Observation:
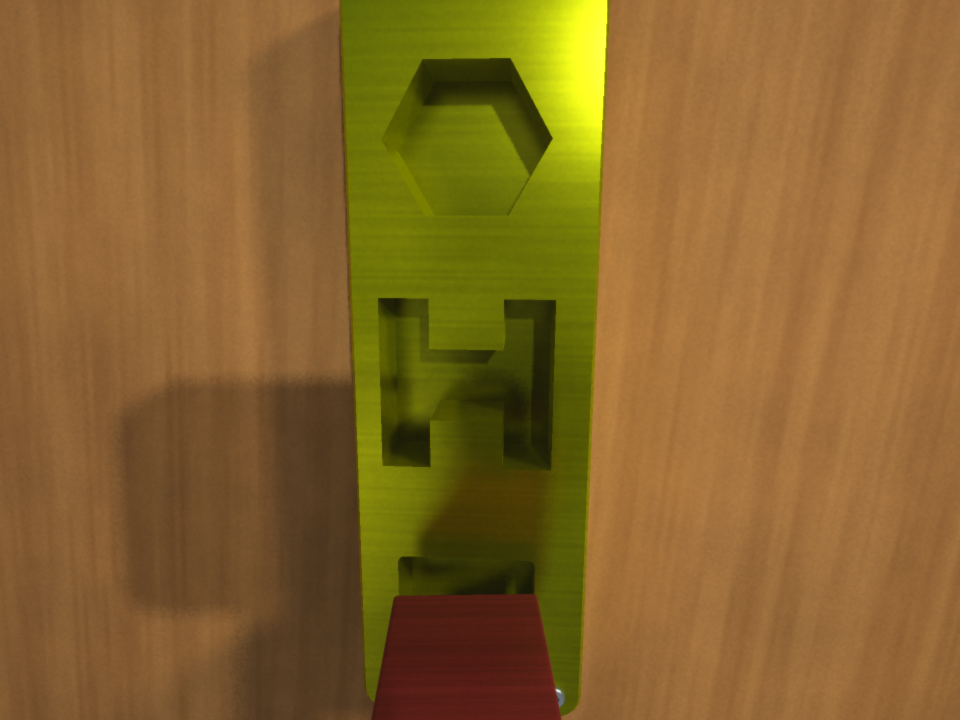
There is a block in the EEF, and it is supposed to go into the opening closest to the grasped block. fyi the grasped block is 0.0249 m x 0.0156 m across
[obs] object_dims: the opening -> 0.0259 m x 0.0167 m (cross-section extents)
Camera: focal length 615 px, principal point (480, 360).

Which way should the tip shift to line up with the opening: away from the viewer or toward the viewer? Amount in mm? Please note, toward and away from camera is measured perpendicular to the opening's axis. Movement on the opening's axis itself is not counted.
Toward, 0.3 mm
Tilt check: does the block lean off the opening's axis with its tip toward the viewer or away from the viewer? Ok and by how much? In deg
Toward, 1°
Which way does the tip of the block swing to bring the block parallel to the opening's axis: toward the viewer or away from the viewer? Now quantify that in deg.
Away, 1°
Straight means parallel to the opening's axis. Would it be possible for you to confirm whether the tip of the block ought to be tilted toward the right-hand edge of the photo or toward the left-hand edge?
It ought to be tilted toward the right-hand edge.
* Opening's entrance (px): (465, 598)
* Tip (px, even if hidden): (465, 631)
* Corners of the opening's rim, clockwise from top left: (397, 556), (535, 561), (533, 640), (399, 634)
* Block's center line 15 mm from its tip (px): (466, 695)
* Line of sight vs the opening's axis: 33°
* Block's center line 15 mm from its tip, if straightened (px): (457, 693)
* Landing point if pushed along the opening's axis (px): (470, 600)
